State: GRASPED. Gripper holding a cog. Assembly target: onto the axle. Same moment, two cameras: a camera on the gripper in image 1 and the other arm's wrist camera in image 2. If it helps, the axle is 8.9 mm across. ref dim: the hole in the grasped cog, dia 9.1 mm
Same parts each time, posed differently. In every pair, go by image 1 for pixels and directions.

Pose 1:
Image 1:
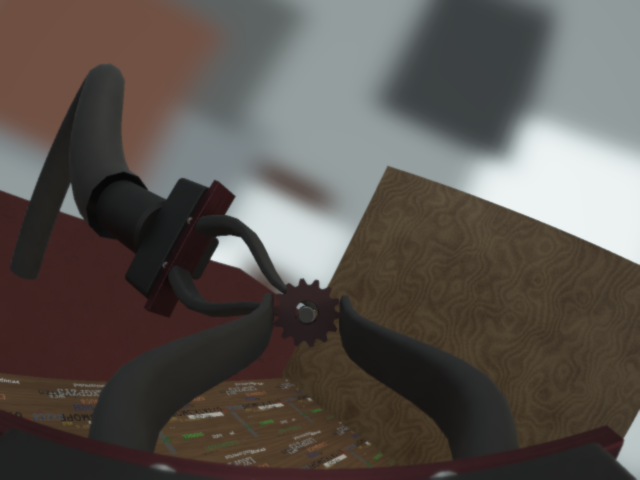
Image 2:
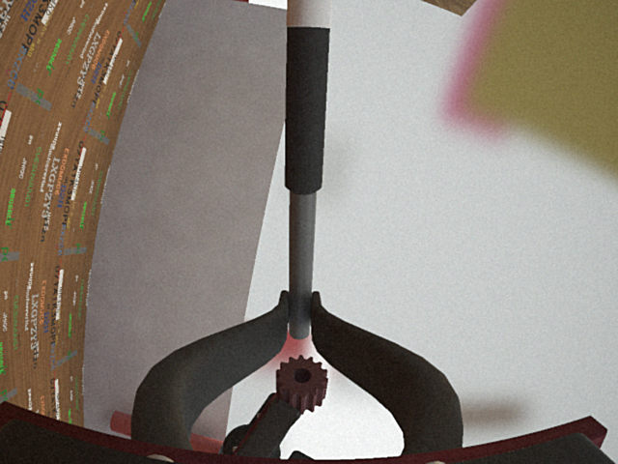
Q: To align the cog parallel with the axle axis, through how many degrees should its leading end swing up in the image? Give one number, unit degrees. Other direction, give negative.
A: -1
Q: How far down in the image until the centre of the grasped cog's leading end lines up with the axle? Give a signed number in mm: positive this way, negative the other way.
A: 1.9
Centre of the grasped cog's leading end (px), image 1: (306, 311)
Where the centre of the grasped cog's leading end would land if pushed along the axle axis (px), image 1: (306, 311)
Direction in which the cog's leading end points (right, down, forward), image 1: [-0.04, 0.18, 0.98]

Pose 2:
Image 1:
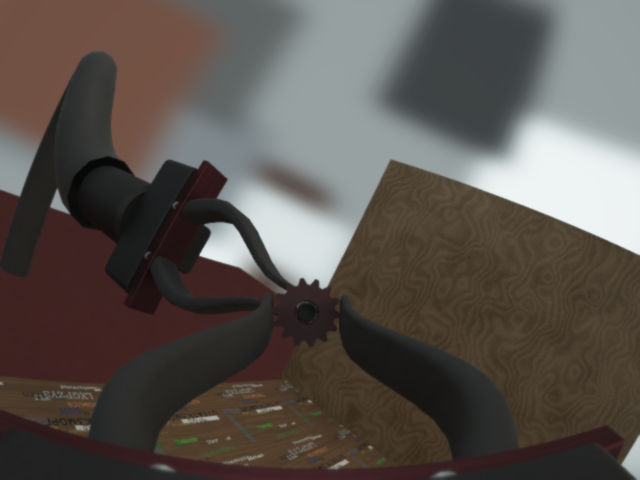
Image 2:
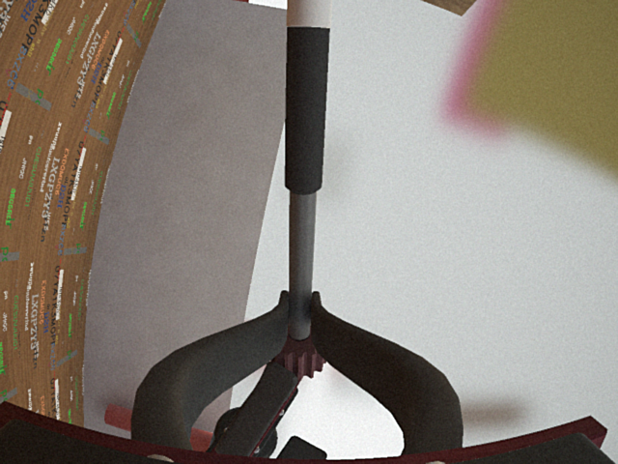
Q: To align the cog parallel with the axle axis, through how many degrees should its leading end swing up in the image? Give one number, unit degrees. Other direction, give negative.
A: 0
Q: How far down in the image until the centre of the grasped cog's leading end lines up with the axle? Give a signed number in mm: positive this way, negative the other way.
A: -0.1
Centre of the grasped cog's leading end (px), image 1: (306, 312)
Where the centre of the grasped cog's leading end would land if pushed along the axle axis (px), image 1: (306, 312)
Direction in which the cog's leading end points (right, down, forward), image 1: [-0.04, 0.19, 0.98]
